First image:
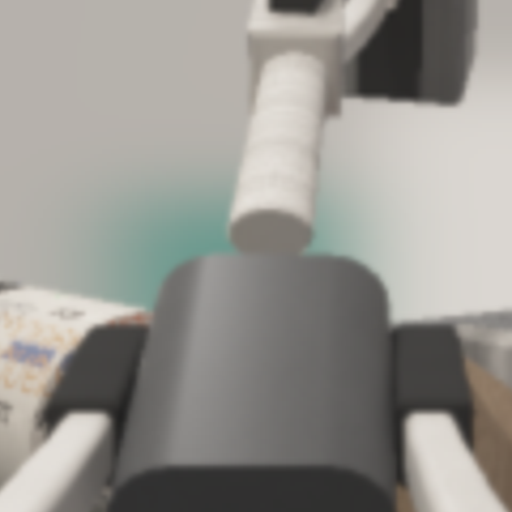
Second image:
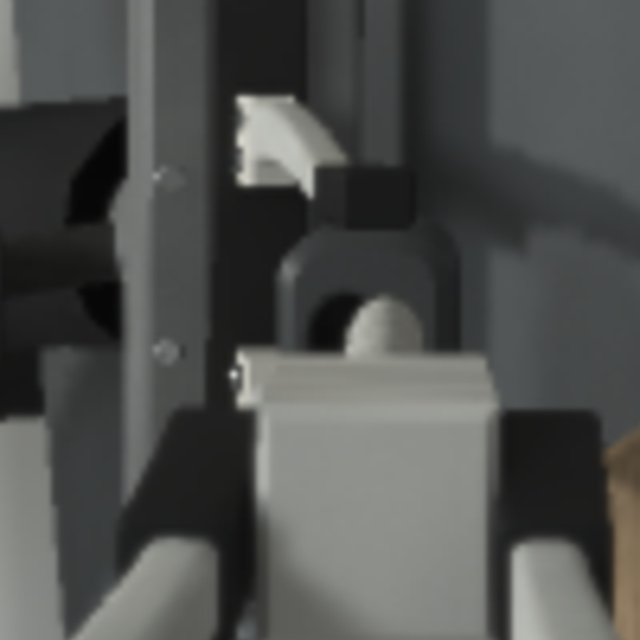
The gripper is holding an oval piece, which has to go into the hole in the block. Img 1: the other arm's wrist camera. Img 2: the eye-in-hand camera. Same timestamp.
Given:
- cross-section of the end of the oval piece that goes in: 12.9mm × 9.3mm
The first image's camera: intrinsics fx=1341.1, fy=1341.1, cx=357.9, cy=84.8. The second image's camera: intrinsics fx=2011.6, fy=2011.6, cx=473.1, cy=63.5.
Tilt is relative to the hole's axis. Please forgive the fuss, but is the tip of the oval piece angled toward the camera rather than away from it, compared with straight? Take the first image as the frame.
Yes
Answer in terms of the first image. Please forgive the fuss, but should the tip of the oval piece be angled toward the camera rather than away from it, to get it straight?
No
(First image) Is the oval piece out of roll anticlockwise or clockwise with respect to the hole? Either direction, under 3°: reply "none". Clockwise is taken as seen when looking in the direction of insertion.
none
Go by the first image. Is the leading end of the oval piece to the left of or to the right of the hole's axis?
left
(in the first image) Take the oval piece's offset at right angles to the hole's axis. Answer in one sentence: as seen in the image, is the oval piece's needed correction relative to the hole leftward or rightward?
Its needed correction is rightward.
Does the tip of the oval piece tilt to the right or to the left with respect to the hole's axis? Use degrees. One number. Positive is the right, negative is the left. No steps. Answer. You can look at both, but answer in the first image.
-1
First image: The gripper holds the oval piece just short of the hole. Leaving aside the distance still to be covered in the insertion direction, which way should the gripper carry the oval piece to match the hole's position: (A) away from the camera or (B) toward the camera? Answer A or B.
B
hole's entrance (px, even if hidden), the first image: (277, 307)
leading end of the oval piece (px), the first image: (270, 234)
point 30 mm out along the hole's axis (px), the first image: (288, 191)
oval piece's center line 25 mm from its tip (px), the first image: (281, 163)
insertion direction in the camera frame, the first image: [0.00, 0.43, -0.90]
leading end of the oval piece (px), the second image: (385, 350)
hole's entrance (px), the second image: (345, 343)
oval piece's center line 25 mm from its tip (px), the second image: (384, 383)
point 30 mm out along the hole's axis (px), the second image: (324, 374)
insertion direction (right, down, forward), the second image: [0.02, 0.01, 1.00]
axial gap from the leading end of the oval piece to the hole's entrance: 29.7 mm
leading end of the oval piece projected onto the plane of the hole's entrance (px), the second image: (399, 322)
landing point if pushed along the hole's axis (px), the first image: (256, 354)
